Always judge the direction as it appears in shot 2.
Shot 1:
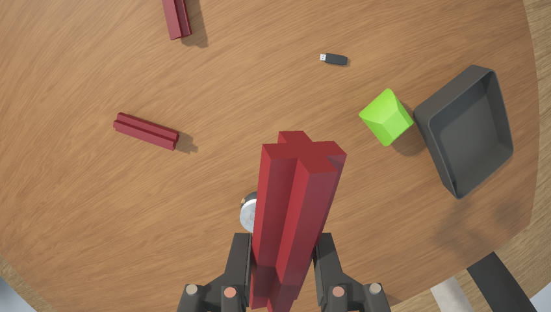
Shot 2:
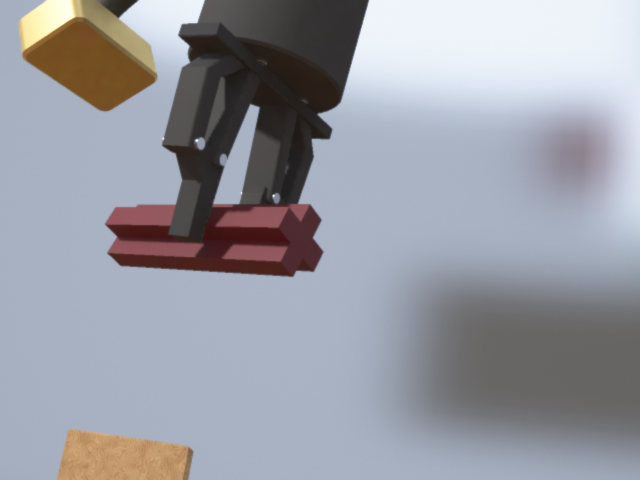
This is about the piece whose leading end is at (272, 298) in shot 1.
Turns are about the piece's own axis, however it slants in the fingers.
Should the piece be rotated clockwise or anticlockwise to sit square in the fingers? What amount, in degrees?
Anticlockwise, 18 degrees
